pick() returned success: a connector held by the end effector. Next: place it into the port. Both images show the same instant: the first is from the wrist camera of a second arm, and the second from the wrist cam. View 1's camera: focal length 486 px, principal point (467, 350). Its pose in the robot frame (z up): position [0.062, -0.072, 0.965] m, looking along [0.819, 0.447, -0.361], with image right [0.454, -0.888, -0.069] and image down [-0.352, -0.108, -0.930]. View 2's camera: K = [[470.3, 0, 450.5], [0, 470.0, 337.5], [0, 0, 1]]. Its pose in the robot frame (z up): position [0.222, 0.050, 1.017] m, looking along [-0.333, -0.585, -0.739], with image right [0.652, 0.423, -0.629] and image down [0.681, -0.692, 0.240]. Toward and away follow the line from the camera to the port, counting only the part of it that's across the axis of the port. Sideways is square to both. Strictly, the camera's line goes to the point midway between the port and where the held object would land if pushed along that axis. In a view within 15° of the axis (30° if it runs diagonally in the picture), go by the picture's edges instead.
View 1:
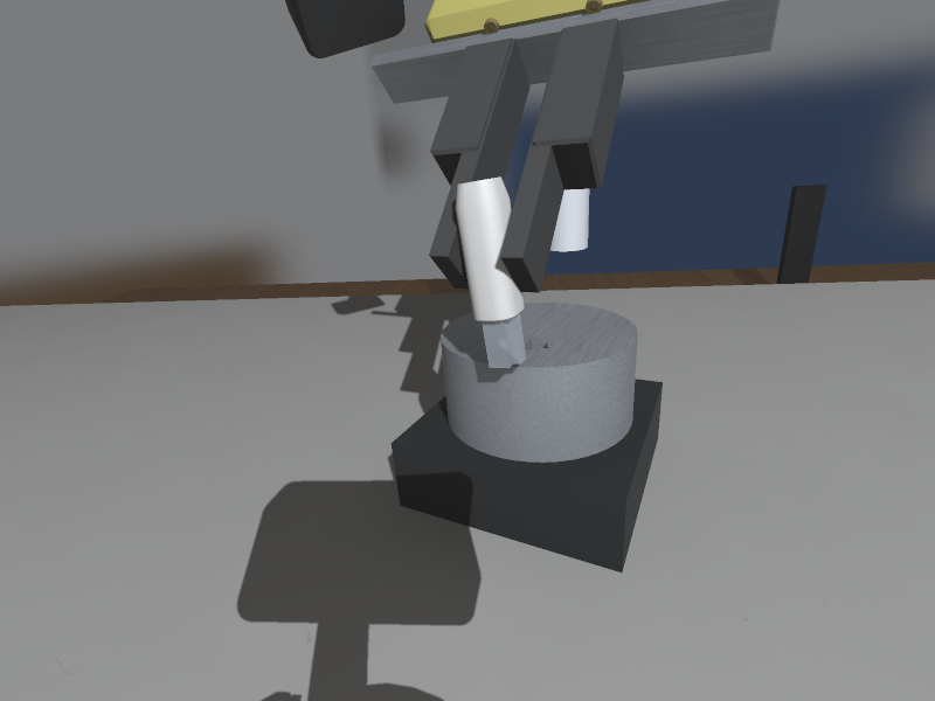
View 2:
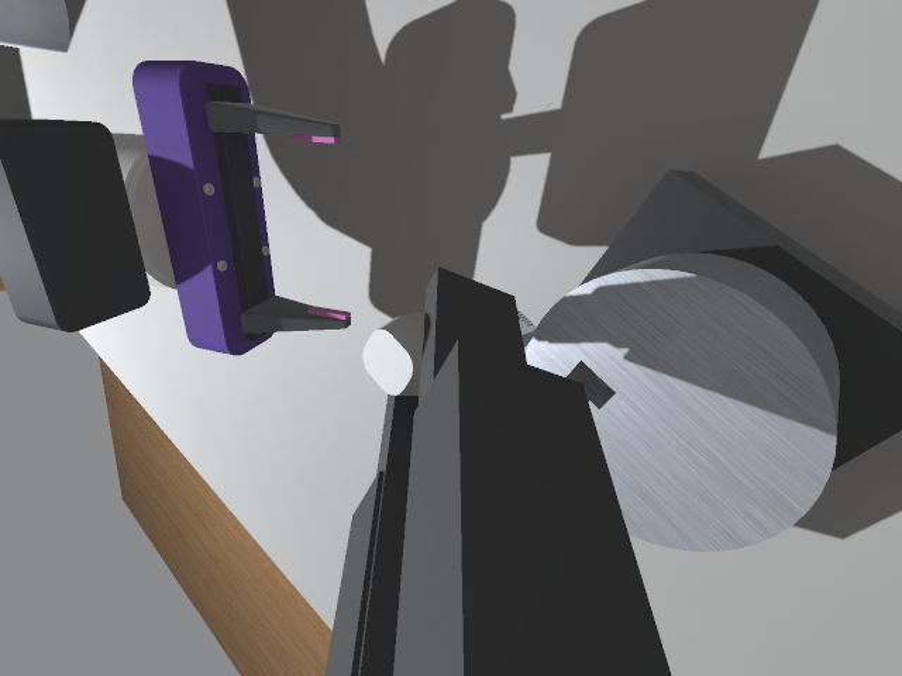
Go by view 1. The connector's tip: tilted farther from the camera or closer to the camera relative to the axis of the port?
closer

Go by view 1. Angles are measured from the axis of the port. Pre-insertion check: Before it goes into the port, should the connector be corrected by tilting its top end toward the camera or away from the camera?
Its top end should be tilted 2° toward the camera.

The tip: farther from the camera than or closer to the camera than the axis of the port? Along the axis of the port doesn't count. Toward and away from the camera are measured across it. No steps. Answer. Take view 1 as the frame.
closer

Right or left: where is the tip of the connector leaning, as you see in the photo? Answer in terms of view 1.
right

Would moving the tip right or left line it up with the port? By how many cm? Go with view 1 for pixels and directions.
0.95 cm right

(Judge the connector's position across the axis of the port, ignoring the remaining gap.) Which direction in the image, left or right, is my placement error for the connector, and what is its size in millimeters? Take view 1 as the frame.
Left, 9.5 mm

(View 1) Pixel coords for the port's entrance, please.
(535, 344)

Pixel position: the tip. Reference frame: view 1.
(506, 361)

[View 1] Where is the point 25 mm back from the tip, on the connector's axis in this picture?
(494, 281)

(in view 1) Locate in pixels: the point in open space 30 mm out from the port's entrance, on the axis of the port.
(533, 258)

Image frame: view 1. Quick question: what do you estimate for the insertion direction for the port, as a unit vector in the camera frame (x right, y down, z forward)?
[0.07, 0.93, 0.36]

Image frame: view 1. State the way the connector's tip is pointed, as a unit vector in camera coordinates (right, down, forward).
[0.17, 0.93, 0.31]

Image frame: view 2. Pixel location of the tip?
(518, 324)

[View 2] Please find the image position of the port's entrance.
(590, 384)

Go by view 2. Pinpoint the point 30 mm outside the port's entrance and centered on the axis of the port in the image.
(534, 427)

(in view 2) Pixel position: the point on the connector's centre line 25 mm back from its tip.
(468, 338)

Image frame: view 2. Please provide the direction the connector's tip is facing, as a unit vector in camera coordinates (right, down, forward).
[0.58, -0.16, 0.80]

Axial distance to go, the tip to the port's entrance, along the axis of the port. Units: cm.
0.34 cm

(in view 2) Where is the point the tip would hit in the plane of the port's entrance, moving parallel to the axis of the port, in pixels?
(524, 321)

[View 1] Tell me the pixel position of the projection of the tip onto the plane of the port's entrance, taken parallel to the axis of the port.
(507, 371)

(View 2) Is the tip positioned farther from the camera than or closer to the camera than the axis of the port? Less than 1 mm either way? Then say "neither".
farther
